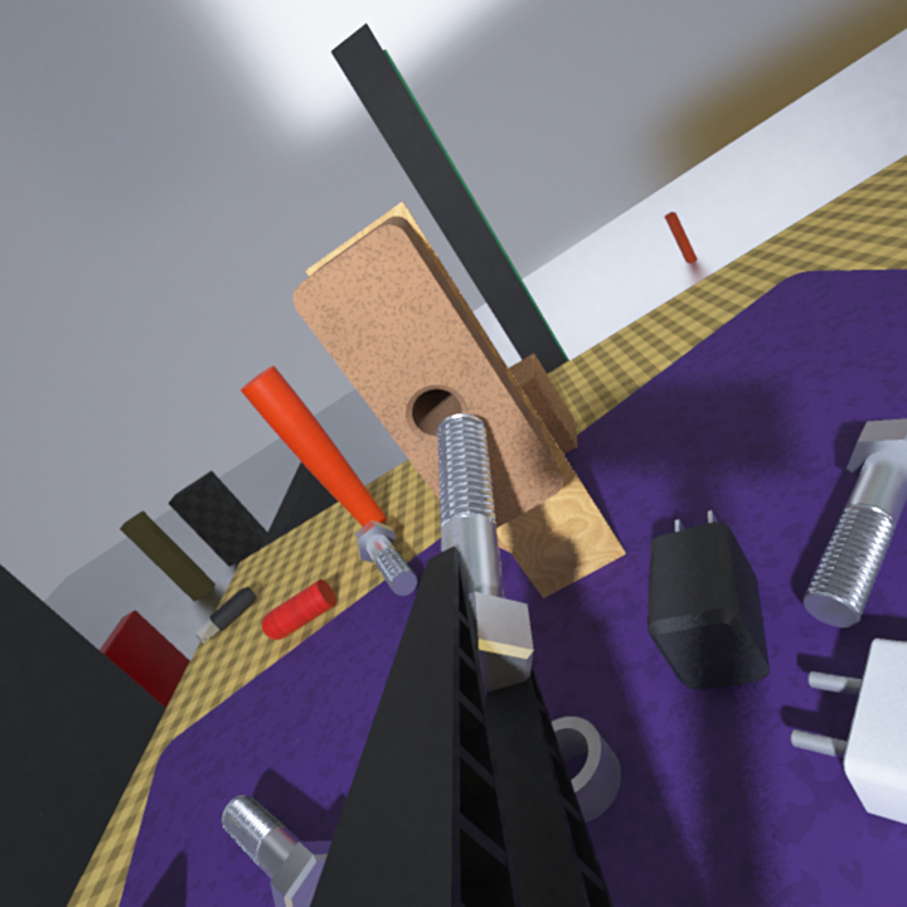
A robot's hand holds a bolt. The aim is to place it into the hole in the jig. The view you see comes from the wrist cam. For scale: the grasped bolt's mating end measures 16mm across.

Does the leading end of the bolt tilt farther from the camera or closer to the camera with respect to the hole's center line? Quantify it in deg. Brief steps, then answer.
Leading end at [461, 430]
50 mm back along its center line: [471, 563]
If it were straight, that would be at [471, 503]
The difference has a component of 67.8 px farther from the camera
At about 3.35 px/mm, that's 67.8 / 3.35 = 20.2 mm
Its rear end leans asin(20.2 / 50) = 24° that way, so its leading end points closer to the camera
Answer: 24° closer
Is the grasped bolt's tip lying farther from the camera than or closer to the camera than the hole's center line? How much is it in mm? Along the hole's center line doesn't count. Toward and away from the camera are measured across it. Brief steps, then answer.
Leading end at [461, 430], hole at [436, 414]
Gap along the axis ≈ 6.6 mm
Pushed straight in, it lands at [460, 422]
Its miss has a component of 10.1 px farther from the camera
Scale that way ≈ 2.85 px/mm
Offset = 10.1 / 2.85 = 3.5 mm
Answer: 3.5 mm farther
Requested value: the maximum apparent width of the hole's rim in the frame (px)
51
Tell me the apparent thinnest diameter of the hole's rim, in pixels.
47
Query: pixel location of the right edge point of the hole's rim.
[462, 412]
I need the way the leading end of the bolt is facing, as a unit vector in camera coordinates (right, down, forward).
[-0.04, -0.74, 0.67]
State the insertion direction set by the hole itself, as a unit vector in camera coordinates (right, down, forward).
[-0.04, -0.40, 0.92]
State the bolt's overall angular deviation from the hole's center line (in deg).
24
